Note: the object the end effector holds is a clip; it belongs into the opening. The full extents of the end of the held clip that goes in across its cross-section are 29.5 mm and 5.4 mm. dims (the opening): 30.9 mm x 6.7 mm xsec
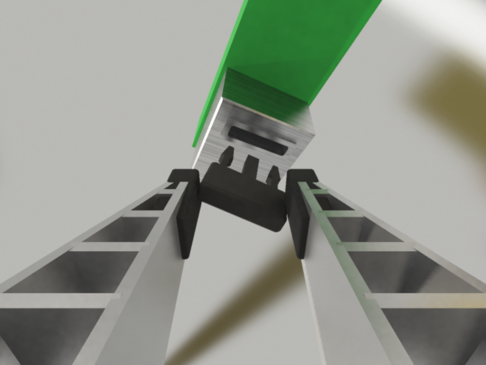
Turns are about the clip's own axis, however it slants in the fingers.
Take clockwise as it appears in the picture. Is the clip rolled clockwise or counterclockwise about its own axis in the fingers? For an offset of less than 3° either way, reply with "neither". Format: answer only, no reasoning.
Clockwise
